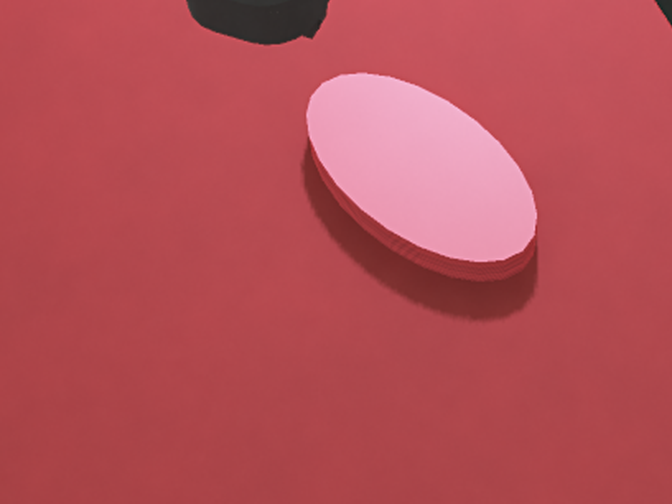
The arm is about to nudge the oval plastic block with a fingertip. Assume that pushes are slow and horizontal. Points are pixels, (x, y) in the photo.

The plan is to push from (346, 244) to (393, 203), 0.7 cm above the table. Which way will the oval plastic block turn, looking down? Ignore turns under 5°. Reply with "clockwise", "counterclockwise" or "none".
none
